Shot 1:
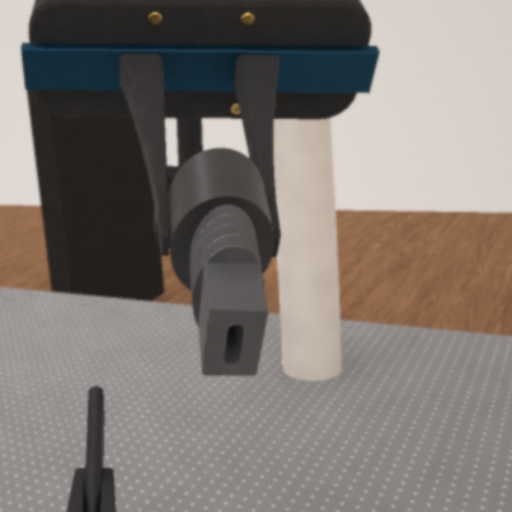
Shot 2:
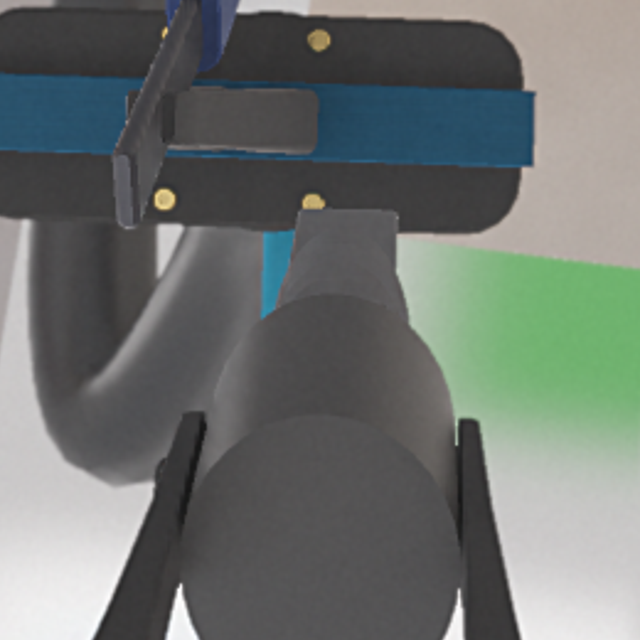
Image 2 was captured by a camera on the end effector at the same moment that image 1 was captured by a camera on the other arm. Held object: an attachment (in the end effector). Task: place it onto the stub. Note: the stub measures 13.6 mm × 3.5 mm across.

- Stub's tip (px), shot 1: (96, 399)
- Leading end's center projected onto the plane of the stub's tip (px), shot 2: (351, 245)
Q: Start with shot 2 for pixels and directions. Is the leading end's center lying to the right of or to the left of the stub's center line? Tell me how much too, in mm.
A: Right, 33 mm
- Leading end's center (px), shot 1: (233, 344)
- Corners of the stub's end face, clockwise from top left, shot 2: (116, 155), (129, 155), (133, 226), (121, 226)
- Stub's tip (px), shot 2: (125, 191)
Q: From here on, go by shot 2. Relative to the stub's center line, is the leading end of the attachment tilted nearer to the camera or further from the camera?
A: Further
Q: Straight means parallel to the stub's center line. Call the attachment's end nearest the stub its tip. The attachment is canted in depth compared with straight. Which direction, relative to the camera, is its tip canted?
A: Away from the camera
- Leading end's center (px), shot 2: (347, 285)
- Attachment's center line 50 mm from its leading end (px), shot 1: (217, 212)
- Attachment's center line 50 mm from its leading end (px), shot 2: (323, 532)
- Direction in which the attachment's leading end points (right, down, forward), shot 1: [-0.01, 0.67, -0.75]
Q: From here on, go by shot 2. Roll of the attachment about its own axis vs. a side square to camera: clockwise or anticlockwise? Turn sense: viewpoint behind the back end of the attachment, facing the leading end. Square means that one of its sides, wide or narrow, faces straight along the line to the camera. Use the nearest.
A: Anticlockwise
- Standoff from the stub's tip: 10 mm
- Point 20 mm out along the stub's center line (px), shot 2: (92, 272)
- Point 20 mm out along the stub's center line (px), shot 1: (98, 330)
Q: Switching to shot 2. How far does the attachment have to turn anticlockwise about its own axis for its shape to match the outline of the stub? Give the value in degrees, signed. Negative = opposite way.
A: 0
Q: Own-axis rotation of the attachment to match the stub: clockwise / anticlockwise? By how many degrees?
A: 0 degrees
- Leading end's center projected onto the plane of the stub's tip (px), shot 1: (238, 380)
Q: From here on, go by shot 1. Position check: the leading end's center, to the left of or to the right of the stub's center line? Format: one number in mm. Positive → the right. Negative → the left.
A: 33
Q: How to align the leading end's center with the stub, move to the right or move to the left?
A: Left
